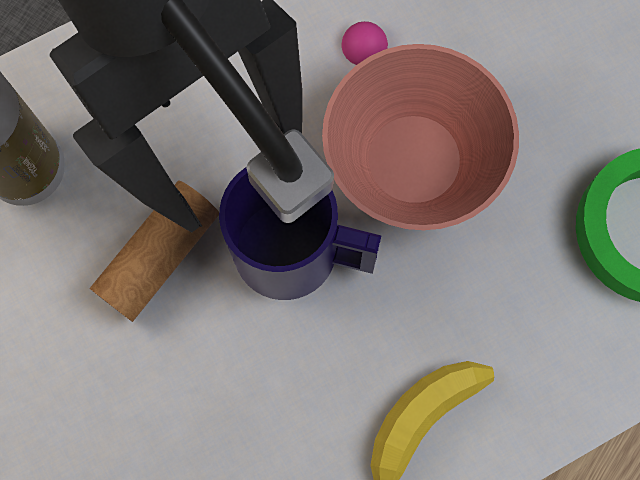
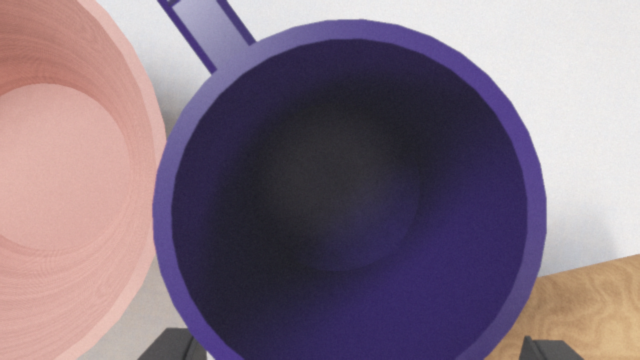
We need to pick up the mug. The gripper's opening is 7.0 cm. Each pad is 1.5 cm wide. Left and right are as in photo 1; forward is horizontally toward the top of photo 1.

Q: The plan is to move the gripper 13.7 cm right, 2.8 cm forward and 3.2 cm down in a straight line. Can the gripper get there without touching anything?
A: No.
